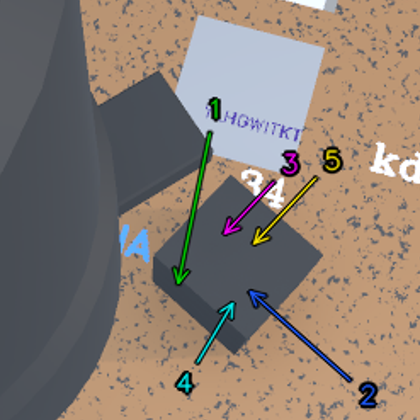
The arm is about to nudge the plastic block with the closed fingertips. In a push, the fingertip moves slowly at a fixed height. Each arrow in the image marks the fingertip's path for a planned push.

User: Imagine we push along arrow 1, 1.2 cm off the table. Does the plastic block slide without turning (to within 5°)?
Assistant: No
